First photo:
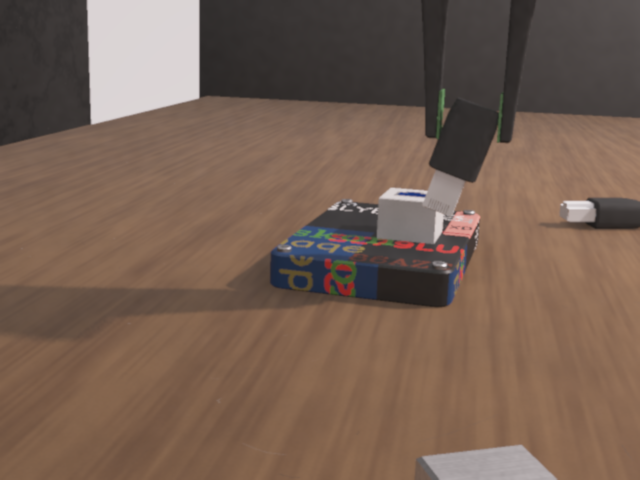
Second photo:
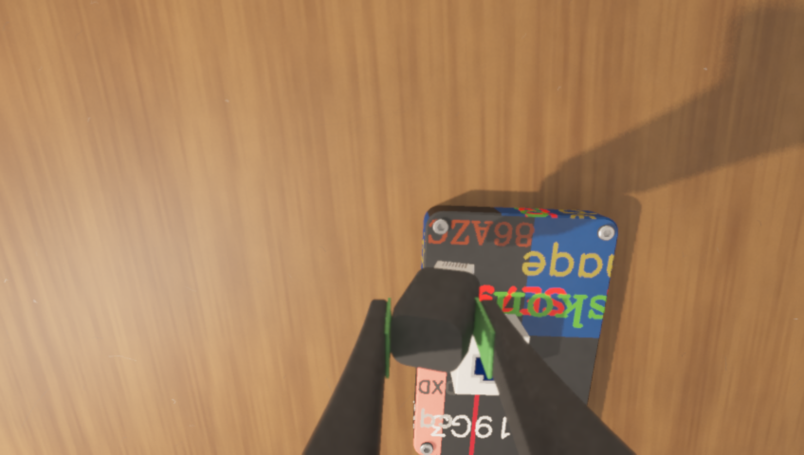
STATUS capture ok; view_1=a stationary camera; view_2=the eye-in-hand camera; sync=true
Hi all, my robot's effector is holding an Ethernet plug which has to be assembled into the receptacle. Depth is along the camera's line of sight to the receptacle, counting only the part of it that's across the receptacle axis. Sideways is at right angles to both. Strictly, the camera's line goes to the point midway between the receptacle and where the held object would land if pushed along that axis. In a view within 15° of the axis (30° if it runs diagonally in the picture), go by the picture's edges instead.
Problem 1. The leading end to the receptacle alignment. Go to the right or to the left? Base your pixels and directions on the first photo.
Left
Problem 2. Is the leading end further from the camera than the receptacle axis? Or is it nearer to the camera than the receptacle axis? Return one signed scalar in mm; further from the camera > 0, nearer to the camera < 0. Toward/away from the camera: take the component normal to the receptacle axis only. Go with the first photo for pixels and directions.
-37.0
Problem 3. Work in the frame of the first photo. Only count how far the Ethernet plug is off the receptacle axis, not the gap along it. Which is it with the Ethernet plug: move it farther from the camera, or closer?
Move it farther from the camera, 37.0 mm.
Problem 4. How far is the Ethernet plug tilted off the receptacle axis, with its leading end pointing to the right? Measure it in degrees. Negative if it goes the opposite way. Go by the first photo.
-17
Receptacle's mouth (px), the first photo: (412, 194)
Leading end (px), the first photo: (437, 210)
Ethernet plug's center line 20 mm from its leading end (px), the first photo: (456, 160)
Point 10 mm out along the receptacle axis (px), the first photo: (413, 171)
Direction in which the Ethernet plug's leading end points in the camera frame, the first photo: [-0.33, 0.91, 0.25]
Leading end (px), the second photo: (455, 272)
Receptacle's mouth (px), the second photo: (492, 366)
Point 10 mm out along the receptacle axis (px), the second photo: (499, 385)
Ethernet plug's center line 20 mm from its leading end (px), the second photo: (443, 300)
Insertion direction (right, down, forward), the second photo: [0.00, -0.24, 0.97]
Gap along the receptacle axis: 1.9 mm
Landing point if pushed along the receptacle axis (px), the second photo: (454, 270)
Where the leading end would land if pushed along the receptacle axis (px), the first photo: (436, 215)
